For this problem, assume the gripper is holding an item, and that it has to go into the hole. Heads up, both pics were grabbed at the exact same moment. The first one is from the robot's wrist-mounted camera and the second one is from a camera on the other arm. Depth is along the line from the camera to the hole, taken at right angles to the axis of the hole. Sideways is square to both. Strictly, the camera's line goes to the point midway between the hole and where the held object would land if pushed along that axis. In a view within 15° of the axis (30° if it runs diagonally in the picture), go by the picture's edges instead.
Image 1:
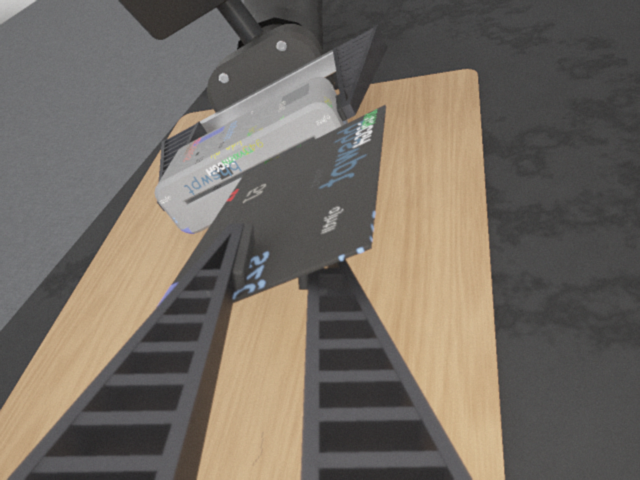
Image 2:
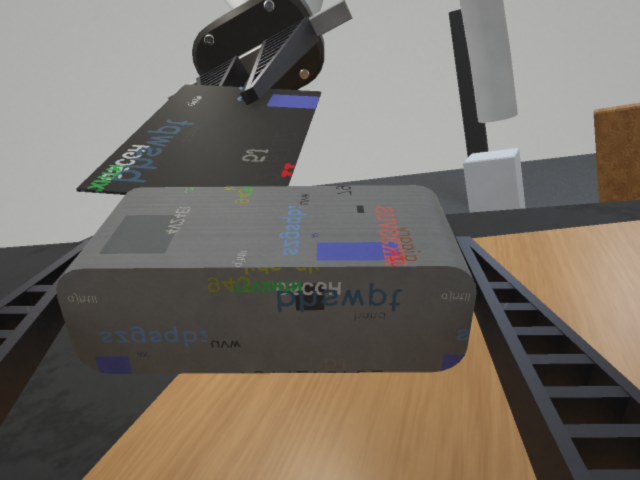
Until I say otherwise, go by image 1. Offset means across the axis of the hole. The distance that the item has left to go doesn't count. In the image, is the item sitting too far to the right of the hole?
Yes

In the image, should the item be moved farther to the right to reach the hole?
No

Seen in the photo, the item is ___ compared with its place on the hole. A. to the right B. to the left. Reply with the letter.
A

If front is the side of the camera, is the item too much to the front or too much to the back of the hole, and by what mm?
Too much to the front, 19.6 mm.

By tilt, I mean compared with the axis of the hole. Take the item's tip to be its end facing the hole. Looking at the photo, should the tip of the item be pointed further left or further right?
It should be pointed further left.

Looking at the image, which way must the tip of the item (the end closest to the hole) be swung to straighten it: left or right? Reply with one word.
left

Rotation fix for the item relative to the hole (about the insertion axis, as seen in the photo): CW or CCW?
CW

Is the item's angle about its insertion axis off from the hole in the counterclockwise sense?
Yes.

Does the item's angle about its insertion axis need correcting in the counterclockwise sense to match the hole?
No.

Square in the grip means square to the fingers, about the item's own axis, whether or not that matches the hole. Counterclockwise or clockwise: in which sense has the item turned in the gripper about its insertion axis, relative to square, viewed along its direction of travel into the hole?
Counterclockwise

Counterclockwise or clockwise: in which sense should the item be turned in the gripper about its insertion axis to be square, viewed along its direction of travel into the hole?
Clockwise

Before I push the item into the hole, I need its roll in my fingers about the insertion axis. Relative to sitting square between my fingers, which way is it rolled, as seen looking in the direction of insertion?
Counterclockwise
